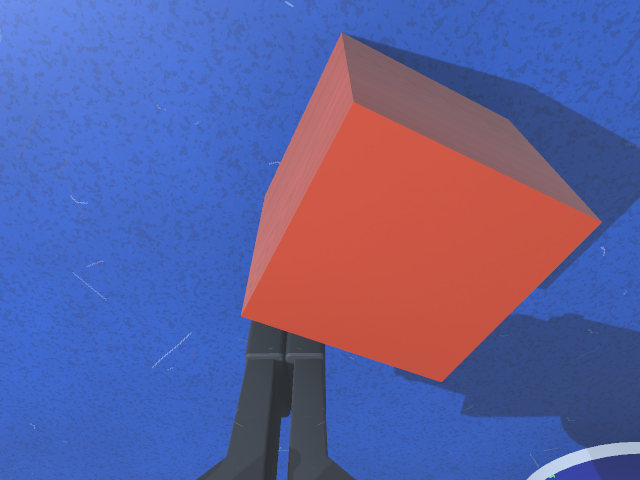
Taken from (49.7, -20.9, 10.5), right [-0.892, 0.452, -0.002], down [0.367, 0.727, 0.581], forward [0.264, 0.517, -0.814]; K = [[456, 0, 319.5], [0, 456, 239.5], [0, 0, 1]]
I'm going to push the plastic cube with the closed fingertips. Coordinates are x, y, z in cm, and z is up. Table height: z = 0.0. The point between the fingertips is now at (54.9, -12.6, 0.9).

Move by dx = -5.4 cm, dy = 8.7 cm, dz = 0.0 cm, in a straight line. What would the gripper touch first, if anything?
Nothing

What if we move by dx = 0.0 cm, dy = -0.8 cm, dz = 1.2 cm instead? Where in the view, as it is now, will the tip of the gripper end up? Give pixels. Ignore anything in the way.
(276, 332)
